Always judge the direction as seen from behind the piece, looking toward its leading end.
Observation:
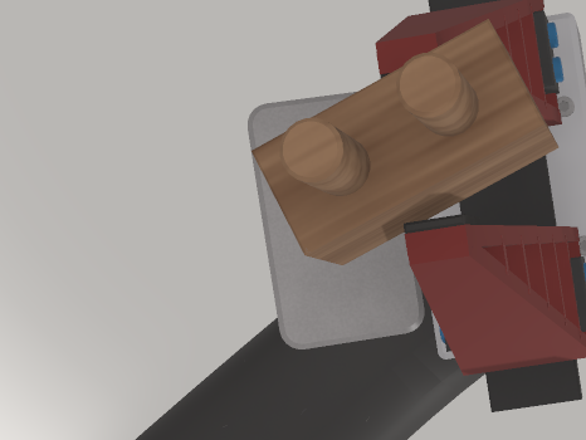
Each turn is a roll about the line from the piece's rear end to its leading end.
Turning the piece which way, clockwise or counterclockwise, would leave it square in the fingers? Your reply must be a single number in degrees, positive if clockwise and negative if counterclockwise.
-19.7

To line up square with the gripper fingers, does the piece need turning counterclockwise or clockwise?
counterclockwise
